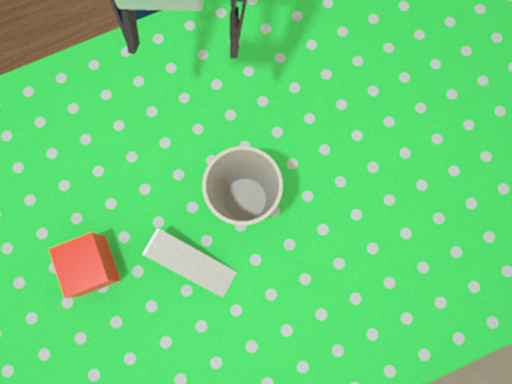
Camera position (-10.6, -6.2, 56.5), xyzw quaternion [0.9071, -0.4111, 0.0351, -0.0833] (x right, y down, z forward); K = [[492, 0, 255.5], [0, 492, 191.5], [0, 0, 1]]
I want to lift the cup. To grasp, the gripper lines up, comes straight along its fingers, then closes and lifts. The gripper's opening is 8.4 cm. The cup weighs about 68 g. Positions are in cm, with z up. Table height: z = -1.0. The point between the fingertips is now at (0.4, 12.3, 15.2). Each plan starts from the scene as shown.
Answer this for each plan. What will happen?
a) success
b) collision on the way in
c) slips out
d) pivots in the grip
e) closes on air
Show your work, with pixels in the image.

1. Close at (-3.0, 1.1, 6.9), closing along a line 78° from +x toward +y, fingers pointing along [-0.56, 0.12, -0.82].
Open fingertips: (229, 146) and (278, 210)
Their height above the table: 7.9 cm
Way in: clear.
The fingers overlap it by 1.9 cm from their tips.
Width at the pads: 7.6 cm
Once gripped, the pads press on it about 5° from head-on.
Weight: about 68 g
Center of mass: (243, 193)
The pads can hold that.
Answer: a

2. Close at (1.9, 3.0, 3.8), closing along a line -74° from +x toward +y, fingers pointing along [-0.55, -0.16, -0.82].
Open fingertips: (235, 124) and (304, 155)
Their height above the table: 4.8 cm
Way in: clear.
Between the pads: nothing. They close 2.7 cm to the side of it.
Answer: e

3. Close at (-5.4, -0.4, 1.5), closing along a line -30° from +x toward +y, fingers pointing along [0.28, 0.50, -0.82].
Open fingertips: (214, 224) and (285, 199)
Their height above the table: 2.5 cm
Way in: clear.
The fingers overlap it by 4.3 cm from their tips.
Width at the pads: 5.8 cm
Once gripped, the pads press on it about 20° from head-on.
Weight: about 68 g
Center of mass: (243, 193)
The pads can hold that.
Answer: a

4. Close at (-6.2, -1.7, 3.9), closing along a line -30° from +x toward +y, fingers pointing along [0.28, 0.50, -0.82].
Open fingertips: (216, 235) and (290, 209)
Their height above the table: 4.9 cm
Way in: clear.
The fingers overlap it by 1.6 cm from their tips.
They meet a corner or a slope.
That's too steep for friction to hold.
Answer: c

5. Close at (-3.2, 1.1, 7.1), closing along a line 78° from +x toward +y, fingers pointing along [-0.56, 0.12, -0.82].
Open fingertips: (228, 147) and (277, 211)
Their height above the table: 8.1 cm
Way in: clear.
The fingers overlap it by 1.8 cm from their tips.
Width at the pads: 7.6 cm
Once gripped, the pads press on it about 10° from head-on.
Weight: about 68 g
Center of mass: (243, 193)
The pads can hold that.
Answer: a
